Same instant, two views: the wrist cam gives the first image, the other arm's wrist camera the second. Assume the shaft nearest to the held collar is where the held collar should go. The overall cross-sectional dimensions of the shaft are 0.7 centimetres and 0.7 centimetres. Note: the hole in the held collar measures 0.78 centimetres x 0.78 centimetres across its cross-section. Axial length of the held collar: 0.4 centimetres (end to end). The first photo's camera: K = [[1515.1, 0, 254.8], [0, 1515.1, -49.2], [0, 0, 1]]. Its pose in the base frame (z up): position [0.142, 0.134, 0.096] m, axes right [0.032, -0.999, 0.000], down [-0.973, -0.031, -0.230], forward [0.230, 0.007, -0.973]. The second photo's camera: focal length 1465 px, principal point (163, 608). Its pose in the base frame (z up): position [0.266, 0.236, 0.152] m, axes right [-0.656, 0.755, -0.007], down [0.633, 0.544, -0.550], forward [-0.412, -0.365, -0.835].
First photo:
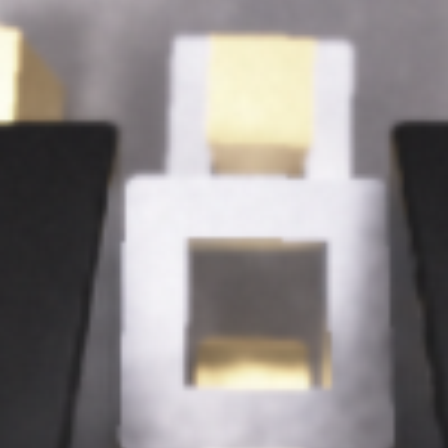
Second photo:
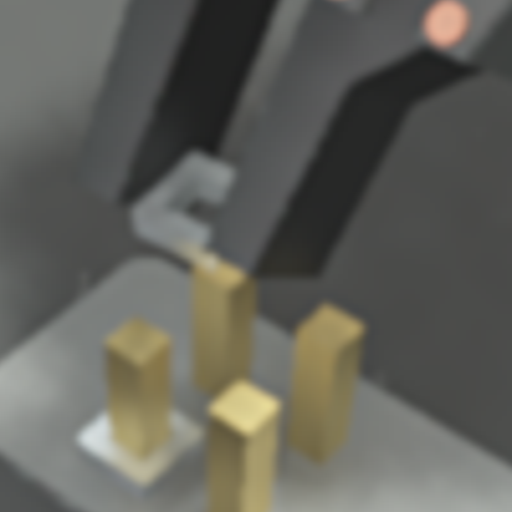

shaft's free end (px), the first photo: (251, 403)
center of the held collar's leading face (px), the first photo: (252, 319)
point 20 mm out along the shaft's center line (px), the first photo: (250, 427)
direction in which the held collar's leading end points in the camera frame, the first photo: [-0.07, 0.32, 0.94]
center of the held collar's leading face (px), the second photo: (204, 222)
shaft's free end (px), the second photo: (225, 267)
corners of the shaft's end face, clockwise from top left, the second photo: (192, 268), (222, 244), (258, 265), (228, 290)
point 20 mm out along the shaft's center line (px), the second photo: (229, 161)
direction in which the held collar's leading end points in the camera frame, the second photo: [0.12, 0.52, 0.85]
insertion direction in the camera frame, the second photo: [0.01, 0.55, 0.83]
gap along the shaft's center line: 12.4 mm
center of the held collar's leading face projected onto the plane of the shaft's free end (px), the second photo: (203, 286)
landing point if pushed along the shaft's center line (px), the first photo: (252, 317)

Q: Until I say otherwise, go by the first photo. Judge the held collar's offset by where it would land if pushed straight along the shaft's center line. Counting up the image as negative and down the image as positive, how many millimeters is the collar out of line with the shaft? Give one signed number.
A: -5.3 mm

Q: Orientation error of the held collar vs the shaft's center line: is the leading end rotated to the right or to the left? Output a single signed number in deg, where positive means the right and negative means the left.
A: -4.0

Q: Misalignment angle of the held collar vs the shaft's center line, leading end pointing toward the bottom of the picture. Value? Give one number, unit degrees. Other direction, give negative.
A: 5.6

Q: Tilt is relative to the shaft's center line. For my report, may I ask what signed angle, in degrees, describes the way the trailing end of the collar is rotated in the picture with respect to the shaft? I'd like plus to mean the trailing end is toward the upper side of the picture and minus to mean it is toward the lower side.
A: +5.6°

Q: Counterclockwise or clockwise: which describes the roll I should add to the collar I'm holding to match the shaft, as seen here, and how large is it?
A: Clockwise, 1.8°.

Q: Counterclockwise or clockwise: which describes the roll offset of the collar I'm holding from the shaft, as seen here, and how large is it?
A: Counterclockwise, 1.8°.

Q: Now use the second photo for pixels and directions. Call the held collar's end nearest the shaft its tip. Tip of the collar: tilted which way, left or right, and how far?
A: 6.6° to the right

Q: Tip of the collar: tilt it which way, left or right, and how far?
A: 6.6° to the left
